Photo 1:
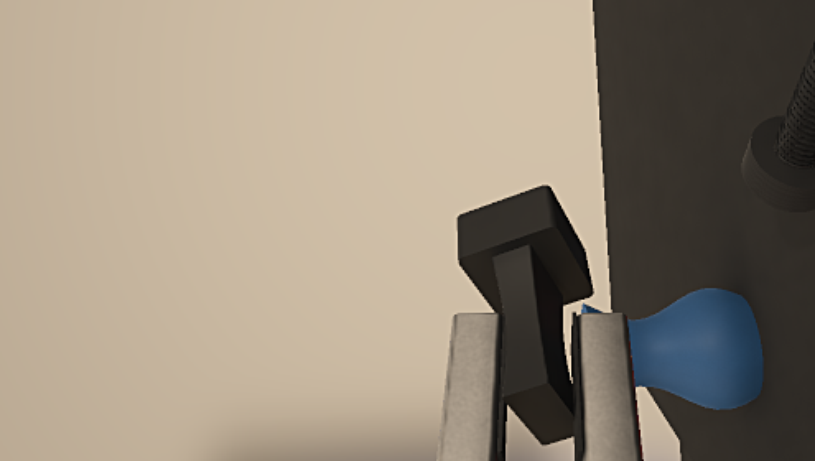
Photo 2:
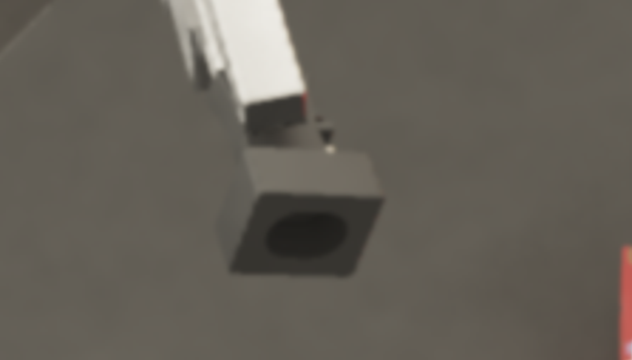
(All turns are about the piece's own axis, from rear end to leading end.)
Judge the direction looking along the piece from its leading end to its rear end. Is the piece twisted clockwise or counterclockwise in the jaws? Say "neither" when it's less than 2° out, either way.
Clockwise
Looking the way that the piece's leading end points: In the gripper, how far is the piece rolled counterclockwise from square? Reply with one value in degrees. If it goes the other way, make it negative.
21.0
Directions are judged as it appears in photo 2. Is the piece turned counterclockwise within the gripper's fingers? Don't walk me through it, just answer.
No
